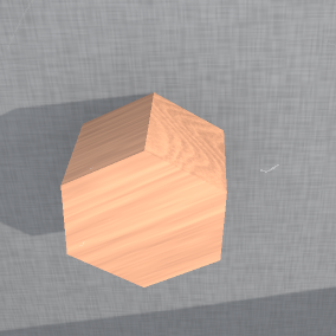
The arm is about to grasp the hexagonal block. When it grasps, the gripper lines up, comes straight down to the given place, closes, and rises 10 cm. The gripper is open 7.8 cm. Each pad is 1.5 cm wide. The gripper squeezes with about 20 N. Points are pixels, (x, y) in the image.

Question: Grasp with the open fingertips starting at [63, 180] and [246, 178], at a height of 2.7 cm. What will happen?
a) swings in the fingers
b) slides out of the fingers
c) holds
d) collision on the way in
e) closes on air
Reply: c
